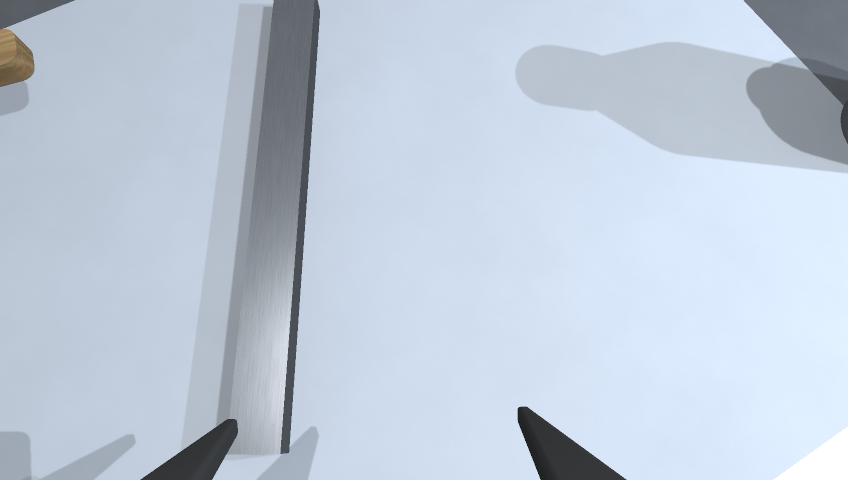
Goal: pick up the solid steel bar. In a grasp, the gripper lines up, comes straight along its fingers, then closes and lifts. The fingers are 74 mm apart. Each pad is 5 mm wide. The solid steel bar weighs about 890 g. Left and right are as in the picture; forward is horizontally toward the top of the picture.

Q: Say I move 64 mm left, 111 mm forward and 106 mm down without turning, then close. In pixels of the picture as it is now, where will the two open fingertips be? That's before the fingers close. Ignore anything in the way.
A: [199, 201] and [345, 196]

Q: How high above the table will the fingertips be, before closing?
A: 21 mm

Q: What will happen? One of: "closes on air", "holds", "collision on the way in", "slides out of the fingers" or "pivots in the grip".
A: closes on air

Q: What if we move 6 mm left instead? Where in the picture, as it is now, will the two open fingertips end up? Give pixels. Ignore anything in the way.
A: [214, 426] and [494, 414]

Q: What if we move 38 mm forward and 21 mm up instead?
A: [228, 266] and [523, 255]

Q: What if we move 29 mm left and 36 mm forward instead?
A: [148, 292] and [408, 283]

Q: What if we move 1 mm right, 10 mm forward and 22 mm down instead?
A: [265, 394] and [506, 384]

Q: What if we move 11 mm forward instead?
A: [242, 385] and [515, 373]

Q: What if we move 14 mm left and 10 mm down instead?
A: [200, 427] and [463, 415]

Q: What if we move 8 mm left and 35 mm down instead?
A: [244, 428] and [473, 419]
